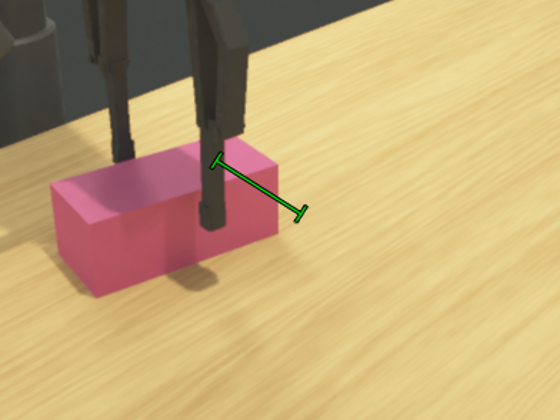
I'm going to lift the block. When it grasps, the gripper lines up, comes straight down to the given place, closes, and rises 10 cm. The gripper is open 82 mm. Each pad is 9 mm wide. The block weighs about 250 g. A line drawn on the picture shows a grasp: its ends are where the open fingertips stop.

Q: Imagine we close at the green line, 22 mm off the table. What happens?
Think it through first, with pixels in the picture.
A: Open fingertips: (216, 160) and (300, 213)
Way in: clear.
The fingers overlap it by 24 mm from their tips.
Width at the pads: 52 mm
Once gripped, the pads press on it head-on.
Weight: about 250 g
Center of mass: (167, 209), 57 mm horizontally from the middle of where it's gripped
The pads can hold that.
Answer: It's held firmly, and lifts cleanly.
